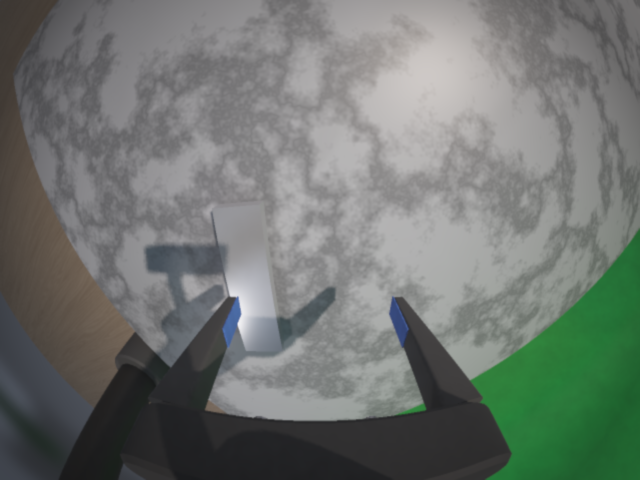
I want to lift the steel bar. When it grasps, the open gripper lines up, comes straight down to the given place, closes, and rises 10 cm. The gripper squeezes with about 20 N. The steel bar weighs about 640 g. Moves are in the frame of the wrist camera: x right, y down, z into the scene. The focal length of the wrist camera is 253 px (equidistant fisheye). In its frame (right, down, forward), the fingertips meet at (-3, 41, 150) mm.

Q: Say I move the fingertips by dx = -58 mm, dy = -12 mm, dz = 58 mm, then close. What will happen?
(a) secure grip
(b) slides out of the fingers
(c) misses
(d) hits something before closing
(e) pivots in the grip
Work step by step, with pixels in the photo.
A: Open fingertips: (199, 271) and (303, 274)
Their height above the table: 9 mm
Way in: clear.
The fingers overlap it by 5 mm from their tips.
Width at the pads: 39 mm
Once gripped, the pads press on it head-on.
Weight: about 640 g
Center of mass: (251, 286), 15 mm horizontally from the middle of where it's gripped
The pads can hold that.
Answer: a

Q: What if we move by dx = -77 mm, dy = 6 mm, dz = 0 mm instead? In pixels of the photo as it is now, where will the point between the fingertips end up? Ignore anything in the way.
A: (199, 310)

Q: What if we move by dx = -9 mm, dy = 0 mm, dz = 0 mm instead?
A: (301, 307)
